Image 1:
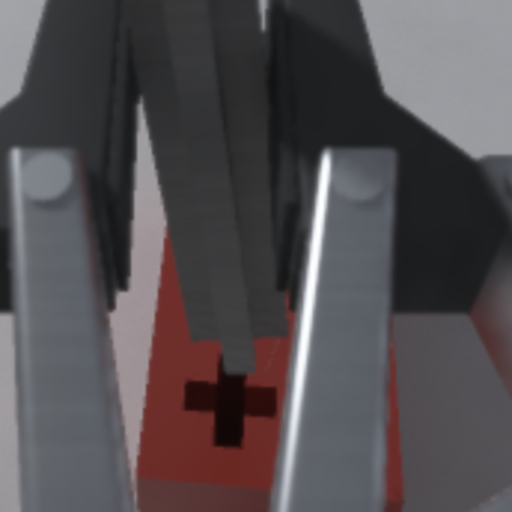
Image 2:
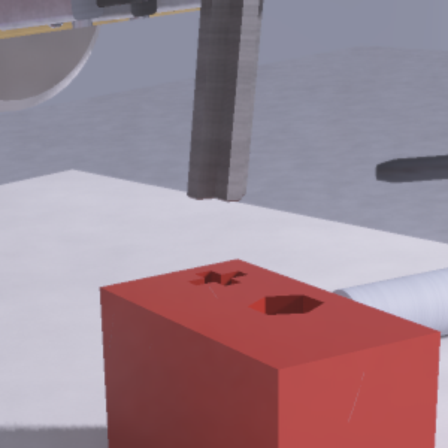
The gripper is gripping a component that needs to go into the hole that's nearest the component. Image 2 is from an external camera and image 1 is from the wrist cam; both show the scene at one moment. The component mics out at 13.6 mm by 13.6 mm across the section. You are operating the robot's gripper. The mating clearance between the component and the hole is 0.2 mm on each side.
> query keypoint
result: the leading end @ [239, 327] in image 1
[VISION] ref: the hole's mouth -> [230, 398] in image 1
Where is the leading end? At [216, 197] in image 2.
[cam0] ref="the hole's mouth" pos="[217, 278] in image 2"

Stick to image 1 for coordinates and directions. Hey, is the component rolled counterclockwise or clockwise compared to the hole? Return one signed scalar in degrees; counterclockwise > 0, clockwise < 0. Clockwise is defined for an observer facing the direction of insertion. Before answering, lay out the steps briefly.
Across its leading end, its midline runs from [194, 329] to [285, 324]
Matched to the hole, that would run from [194, 325] to [285, 328]
So it's rolled about 5° counterclockwise
Answer: 5
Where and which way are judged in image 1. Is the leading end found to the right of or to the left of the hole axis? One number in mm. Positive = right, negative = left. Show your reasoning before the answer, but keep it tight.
Leading end at [239, 327], hole at [230, 398]
Gap along the axis ≈ 19.4 mm
Pushed straight in, it lands at [235, 390]
Its miss has a component of 4.8 px right
Scale that way ≈ 6.6 px/mm
Offset = 4.8 / 6.6 = 0.7 mm
Answer: 0.7
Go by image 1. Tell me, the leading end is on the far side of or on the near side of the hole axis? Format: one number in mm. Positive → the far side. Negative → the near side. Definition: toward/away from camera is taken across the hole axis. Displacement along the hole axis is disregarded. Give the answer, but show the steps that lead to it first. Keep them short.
Image 1: leading end at [239, 327], hole at [230, 398]
Image 2: leading end at [216, 197], hole at [217, 278]
Let g be the gap along the axis, d the offset away from image 1's camera, and s the offset to the right in image 1
s ≈ 0.7 mm
In image 1 it looks 9.1 mm out along the axis: 0.41 g + 0.91 d = 9.1
In image 2 it looks 18.3 mm out along the axis: 0.97 g - 0.23 d - 0.13 s = 18.3
Solving: g = 19.3 mm, d = 1.3 mm
Answer: 1.3
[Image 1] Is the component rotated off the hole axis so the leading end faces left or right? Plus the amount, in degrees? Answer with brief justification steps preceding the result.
Leading end at [239, 327]
50 mm back along its center line: [205, 90]
If it were straight, that would be at [254, 96]
The difference has a component of 49.2 px left
At about 9.13 px/mm, that's 49.2 / 9.13 = 5.4 mm
Its upper end leans asin(5.4 / 50) = 6° that way, so its leading end points right
Answer: Right, 6 degrees
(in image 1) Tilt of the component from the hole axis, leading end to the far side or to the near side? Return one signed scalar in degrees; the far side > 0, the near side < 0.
-1
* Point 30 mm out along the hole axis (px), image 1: [236, 295]
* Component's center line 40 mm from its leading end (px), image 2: [231, 11]
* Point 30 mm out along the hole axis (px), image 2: [215, 148]
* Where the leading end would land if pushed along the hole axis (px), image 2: [217, 279]
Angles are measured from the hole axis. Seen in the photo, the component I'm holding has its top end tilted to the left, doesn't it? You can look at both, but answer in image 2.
No
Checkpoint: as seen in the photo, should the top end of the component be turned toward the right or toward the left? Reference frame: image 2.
left
